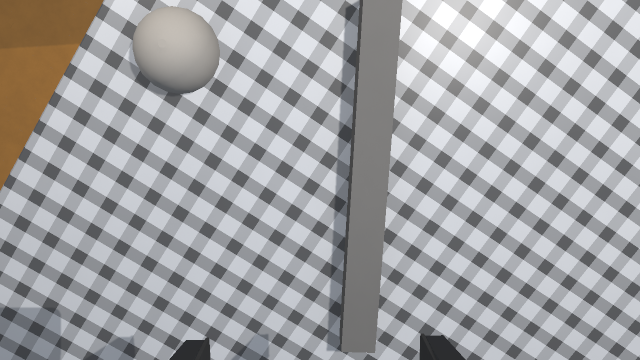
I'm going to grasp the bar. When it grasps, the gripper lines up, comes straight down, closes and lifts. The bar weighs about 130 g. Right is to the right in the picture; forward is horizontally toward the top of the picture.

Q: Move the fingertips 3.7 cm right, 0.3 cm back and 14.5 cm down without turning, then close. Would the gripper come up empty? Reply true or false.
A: false
